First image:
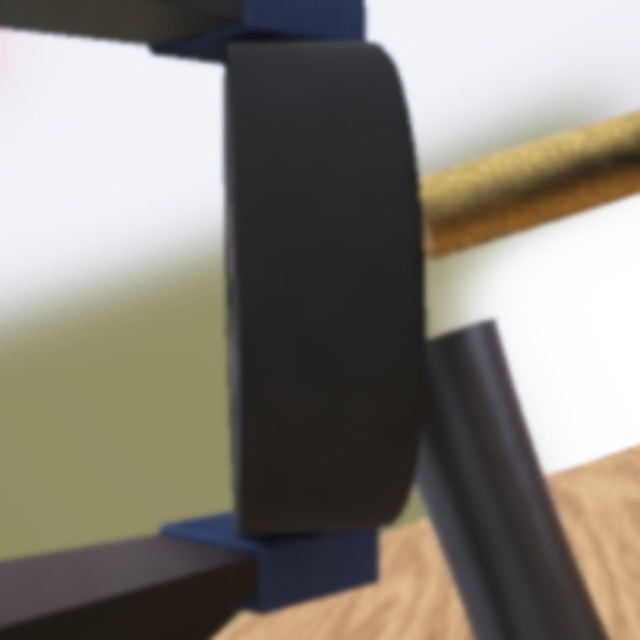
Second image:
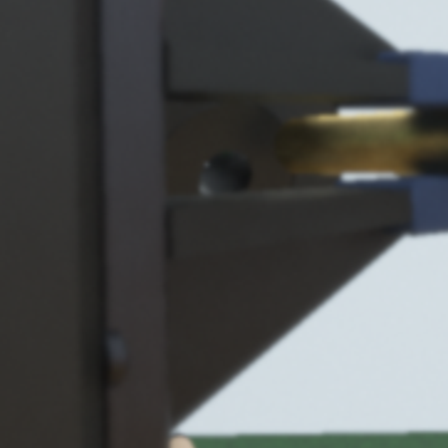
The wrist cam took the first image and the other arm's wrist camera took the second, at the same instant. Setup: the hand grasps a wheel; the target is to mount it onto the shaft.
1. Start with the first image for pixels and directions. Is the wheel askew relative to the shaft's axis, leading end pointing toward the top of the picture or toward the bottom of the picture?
Down
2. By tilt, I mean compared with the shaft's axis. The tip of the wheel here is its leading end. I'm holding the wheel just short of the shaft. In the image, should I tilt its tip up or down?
Up
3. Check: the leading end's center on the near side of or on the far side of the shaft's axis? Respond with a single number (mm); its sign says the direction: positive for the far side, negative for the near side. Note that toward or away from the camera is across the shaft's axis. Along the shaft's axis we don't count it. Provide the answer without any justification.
-8.7
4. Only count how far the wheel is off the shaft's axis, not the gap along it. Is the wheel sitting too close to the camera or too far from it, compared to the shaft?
Too close
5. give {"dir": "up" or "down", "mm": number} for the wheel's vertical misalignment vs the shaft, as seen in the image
{"dir": "down", "mm": 4.7}
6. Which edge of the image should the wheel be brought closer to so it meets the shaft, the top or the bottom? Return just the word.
top
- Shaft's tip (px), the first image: (419, 221)
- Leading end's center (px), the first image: (383, 284)
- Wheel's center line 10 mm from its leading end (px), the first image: (276, 286)
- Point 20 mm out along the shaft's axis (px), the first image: (229, 280)
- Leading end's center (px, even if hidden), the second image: (226, 177)
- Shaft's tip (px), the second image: (298, 145)
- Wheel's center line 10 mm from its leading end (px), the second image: (197, 159)
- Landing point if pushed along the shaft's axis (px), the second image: (247, 178)
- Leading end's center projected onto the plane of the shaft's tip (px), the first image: (449, 263)
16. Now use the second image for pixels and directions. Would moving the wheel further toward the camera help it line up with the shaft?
No
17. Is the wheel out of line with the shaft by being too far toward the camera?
Yes
